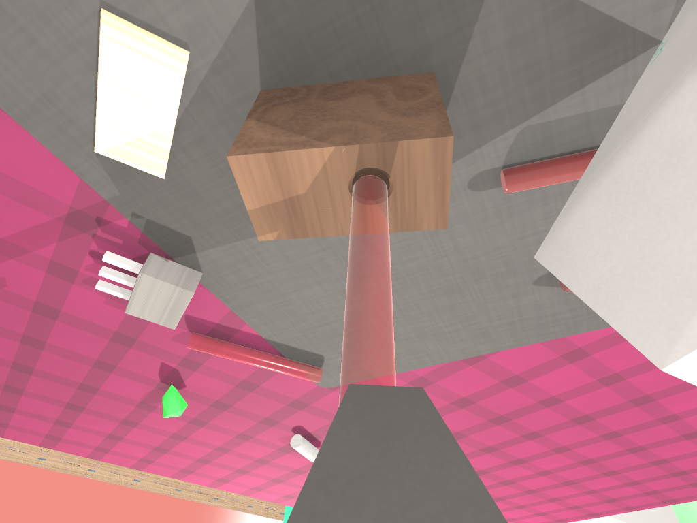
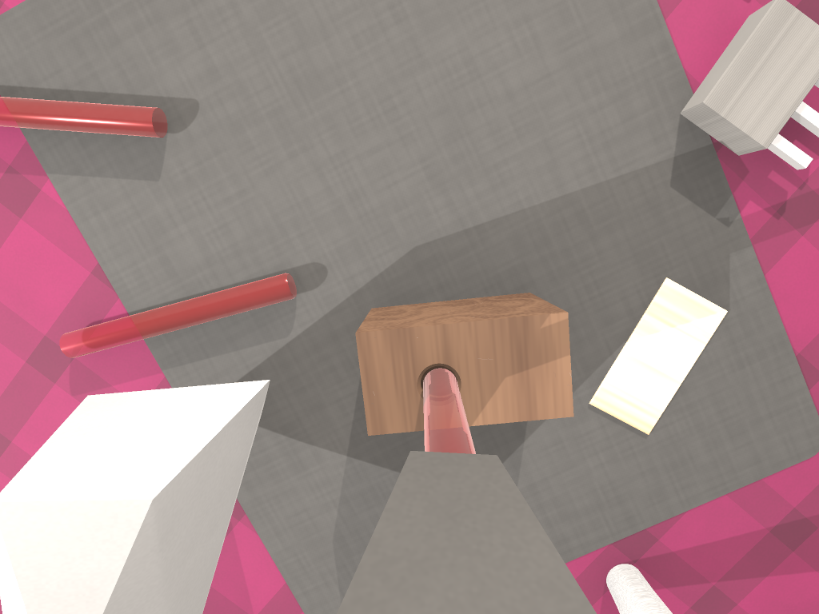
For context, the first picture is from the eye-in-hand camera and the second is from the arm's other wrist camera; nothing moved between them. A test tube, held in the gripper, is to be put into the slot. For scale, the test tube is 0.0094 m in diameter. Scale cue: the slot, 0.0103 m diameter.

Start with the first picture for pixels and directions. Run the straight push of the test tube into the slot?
Yes. It's lined up and straight, so push it straight in.
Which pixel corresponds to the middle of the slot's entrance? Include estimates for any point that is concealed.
x=370, y=186
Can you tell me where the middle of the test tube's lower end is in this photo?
x=370, y=188
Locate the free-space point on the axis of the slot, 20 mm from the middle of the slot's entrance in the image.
x=370, y=235
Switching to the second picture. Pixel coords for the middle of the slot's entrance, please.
x=439, y=384
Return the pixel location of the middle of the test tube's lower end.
x=440, y=383
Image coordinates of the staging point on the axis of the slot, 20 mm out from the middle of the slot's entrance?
x=442, y=412
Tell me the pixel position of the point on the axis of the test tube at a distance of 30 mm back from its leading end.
x=446, y=428
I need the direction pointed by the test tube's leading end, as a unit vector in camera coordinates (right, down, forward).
[0.01, -0.14, 0.99]
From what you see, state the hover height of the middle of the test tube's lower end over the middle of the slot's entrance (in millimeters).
0.2 mm
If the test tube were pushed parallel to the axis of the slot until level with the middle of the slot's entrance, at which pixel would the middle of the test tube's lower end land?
x=439, y=383
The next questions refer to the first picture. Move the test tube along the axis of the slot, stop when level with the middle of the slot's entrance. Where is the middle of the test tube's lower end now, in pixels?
x=370, y=188
